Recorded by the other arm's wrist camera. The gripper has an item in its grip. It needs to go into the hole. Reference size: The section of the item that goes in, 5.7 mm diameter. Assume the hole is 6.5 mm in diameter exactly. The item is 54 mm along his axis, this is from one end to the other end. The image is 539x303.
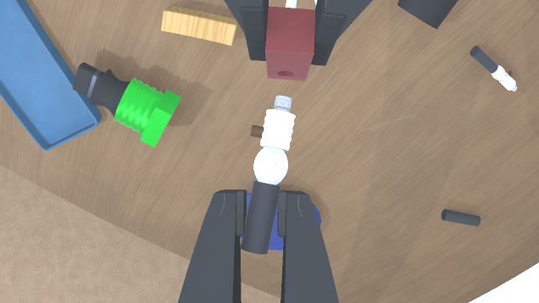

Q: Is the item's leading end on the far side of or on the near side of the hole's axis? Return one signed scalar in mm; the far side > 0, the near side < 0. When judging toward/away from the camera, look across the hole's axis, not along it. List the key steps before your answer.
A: Tip at [283, 97], hole at [285, 73]
Gap along the axis ≈ 10.7 mm
Pushed straight in, it lands at [285, 68]
Its miss has a component of 5.1 px to the near side
Scale that way ≈ 0.86 px/mm
Offset = 5.1 / 0.86 = 5.9 mm
Answer: -5.9
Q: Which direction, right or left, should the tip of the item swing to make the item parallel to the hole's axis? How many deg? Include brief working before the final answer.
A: Tip at [283, 97]
50 mm back along its center line: [256, 239]
If it were straight, that would be at [272, 241]
The difference has a component of 16.3 px left
At about 2.9 px/mm, that's 16.3 / 2.9 = 5.6 mm
Its rear end leans asin(5.6 / 50) = 6° that way, so its tip points right
Answer: Left, 6°
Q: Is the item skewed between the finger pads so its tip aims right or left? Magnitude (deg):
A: Right, 10°
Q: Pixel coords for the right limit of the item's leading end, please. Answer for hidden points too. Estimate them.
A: [291, 99]
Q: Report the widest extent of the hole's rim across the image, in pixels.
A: 17 px
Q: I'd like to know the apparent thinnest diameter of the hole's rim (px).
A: 5 px
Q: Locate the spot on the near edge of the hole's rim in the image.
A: [286, 71]
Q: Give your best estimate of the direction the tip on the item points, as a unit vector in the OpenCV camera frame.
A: [0.19, -0.98, -0.07]
